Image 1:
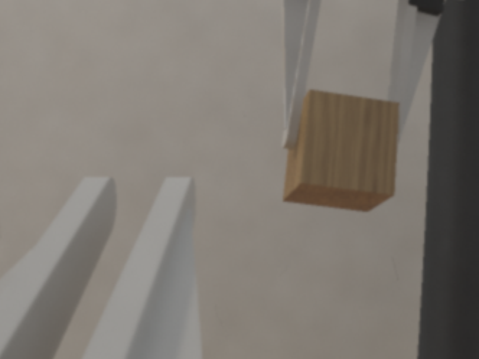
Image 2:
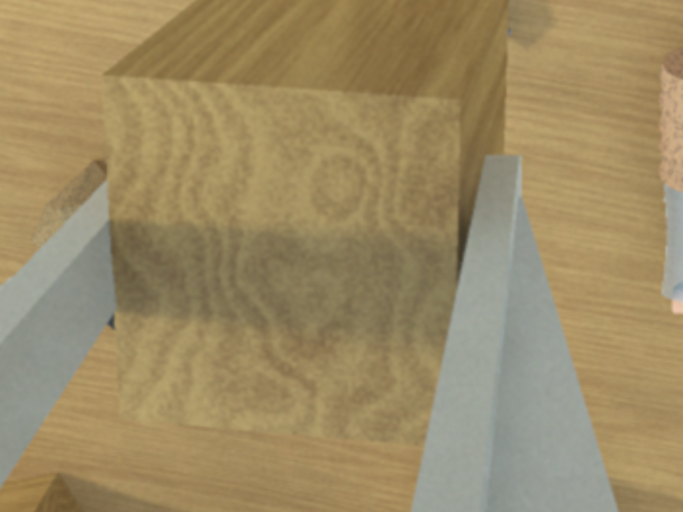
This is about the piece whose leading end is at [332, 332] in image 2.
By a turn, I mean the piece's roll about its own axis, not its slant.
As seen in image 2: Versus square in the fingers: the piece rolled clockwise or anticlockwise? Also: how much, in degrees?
Clockwise, 4°
